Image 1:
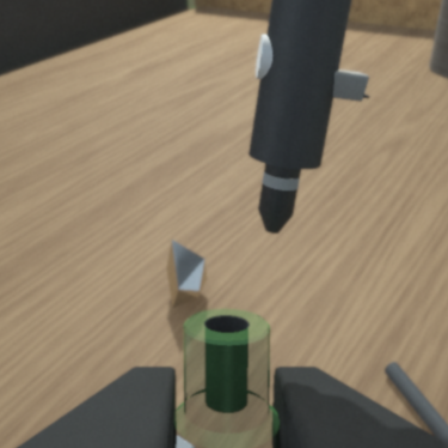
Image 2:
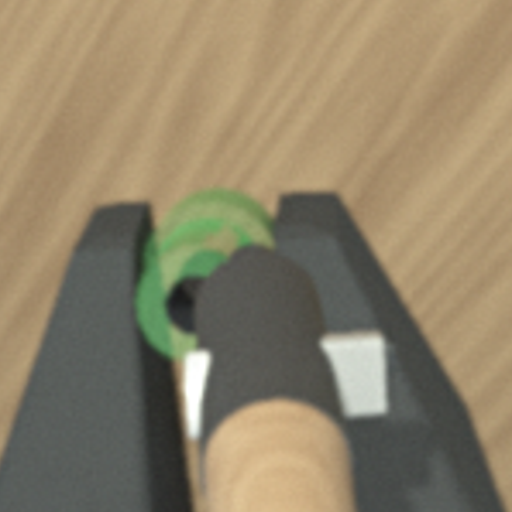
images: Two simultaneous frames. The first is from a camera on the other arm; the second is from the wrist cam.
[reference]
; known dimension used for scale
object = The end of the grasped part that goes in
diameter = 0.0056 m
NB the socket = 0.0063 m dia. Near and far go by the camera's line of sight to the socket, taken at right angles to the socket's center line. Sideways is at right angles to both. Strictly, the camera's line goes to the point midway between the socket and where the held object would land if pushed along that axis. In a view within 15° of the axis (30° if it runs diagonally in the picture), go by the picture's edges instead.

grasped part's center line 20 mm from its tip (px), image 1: x=293, y=106
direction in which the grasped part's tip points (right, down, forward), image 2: [-0.05, -0.20, 0.98]
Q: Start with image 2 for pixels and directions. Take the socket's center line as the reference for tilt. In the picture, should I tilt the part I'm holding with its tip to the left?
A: No
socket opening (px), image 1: x=226, y=323
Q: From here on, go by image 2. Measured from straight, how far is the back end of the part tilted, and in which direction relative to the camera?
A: 5°, away from the camera
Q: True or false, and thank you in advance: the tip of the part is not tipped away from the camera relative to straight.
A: True
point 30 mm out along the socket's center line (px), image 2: x=150, y=405
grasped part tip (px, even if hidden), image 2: x=251, y=257
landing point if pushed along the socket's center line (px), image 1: x=271, y=304
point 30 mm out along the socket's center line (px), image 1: x=227, y=117
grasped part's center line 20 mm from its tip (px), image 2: x=262, y=351
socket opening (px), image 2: x=195, y=305
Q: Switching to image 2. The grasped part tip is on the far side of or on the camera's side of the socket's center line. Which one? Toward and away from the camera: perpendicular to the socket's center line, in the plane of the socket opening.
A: camera's side
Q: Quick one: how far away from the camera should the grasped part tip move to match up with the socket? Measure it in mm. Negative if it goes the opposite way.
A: 10.4
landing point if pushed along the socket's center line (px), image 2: x=261, y=228
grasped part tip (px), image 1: x=272, y=230
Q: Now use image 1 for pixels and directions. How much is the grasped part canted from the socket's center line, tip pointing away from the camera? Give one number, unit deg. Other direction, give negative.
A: 8
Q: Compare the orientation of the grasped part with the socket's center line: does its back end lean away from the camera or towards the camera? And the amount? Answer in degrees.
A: 8 deg towards
